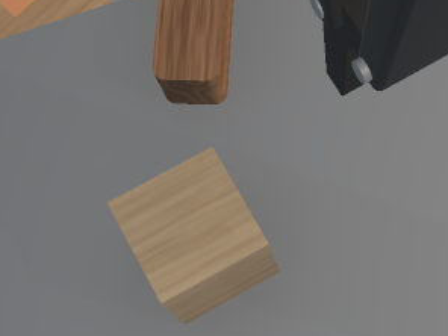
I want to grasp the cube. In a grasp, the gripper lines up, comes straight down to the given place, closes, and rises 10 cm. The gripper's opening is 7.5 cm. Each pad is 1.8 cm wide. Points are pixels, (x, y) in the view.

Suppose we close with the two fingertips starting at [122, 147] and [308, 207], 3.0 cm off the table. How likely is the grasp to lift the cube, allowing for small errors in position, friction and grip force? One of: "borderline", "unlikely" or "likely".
unlikely
